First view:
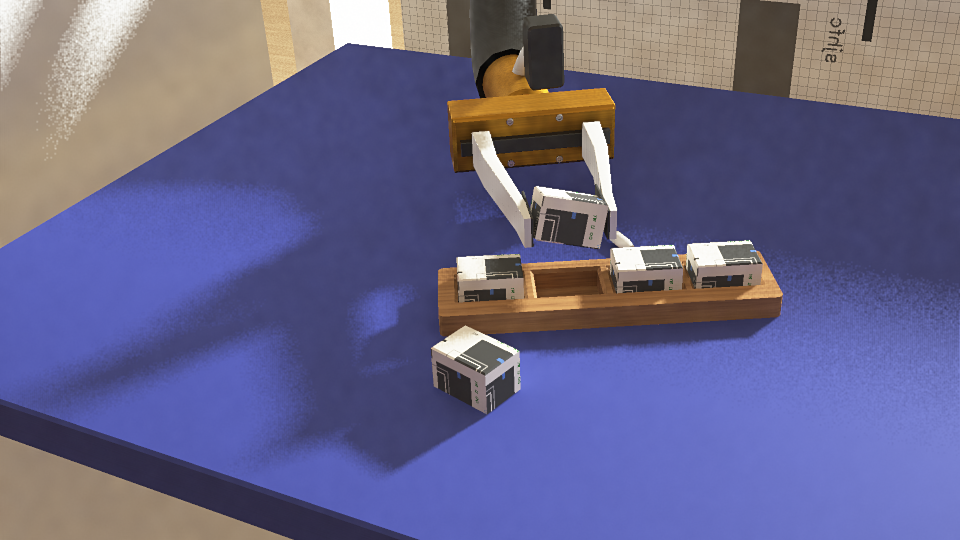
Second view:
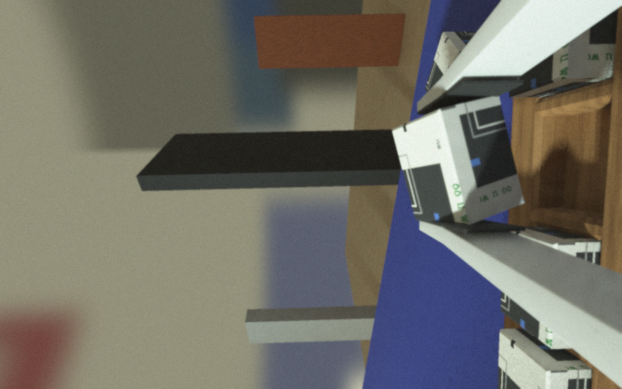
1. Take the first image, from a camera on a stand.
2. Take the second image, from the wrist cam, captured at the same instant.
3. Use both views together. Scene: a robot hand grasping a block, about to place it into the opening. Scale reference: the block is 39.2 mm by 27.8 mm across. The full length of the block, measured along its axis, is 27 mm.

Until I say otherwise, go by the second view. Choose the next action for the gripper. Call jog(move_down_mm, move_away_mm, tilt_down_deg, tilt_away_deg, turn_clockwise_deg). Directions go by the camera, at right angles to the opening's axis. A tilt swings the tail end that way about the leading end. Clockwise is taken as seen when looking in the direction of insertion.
jog(3.7, -3.2, -13, 18, 4)
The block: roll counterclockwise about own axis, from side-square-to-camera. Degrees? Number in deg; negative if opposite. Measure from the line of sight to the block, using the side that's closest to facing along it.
-6
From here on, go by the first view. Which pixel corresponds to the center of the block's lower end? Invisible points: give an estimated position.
(562, 239)
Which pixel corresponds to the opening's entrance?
(567, 281)
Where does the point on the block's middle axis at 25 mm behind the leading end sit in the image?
(570, 198)
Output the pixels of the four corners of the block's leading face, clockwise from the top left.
(527, 230), (587, 239), (597, 249), (535, 240)
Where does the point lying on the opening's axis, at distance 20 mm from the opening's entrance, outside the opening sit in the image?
(567, 253)
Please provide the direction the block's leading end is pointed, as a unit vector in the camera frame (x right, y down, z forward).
[-0.17, 0.96, 0.23]
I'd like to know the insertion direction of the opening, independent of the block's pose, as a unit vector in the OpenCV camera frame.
[0.04, 0.85, 0.52]
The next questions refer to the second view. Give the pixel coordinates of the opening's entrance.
(564, 162)
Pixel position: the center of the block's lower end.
(480, 154)
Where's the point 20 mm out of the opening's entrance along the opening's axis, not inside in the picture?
(513, 163)
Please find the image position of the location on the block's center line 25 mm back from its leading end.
(429, 170)
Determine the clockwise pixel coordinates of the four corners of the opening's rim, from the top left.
(538, 116), (605, 101), (597, 219), (533, 208)
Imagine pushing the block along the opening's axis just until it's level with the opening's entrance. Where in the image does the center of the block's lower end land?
(558, 153)
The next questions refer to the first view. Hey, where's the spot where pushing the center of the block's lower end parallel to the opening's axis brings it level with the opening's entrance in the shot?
(562, 284)
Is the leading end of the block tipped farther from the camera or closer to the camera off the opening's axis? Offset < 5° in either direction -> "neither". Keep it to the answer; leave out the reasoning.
Closer
